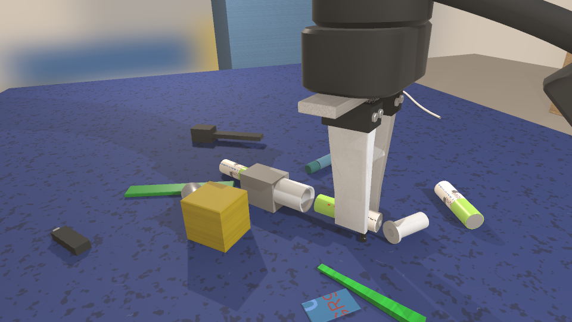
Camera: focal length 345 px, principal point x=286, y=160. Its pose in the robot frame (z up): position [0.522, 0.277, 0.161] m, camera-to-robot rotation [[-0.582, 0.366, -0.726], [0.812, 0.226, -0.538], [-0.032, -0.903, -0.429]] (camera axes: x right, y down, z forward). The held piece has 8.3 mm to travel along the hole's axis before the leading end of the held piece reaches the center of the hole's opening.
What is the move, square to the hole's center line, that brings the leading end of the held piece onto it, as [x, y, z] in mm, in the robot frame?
[2.6, 0.0, 1.7]
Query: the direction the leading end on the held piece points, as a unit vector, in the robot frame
[0.00, -1.00, 0.00]
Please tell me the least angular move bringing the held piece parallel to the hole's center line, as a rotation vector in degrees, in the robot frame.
[0, 0, 0]
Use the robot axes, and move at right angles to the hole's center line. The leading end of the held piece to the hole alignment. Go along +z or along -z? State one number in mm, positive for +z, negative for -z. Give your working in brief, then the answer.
Move toward the bottom of the picture ≈ 0.2 mm, along [0.59, 0.00, -0.81]
Move to the far side ≈ -3.1 mm, along [-0.81, 0.00, -0.59]
z: 0.2 × -0.81 + -3.1 × -0.59 = 1.7 mm
Answer: 1.7
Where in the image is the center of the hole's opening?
x=307, y=199
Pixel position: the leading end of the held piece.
x=318, y=202
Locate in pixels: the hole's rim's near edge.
x=303, y=197
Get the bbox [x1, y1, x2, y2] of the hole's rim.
[302, 190, 312, 208]
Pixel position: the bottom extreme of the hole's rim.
x=304, y=208
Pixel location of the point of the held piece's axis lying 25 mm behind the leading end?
x=347, y=212
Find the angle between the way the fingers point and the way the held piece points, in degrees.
90°
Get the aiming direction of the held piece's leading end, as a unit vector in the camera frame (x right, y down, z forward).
[-0.81, -0.22, 0.54]
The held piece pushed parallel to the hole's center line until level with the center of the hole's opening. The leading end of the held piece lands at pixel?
x=309, y=199
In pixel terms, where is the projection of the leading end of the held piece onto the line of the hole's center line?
x=316, y=202
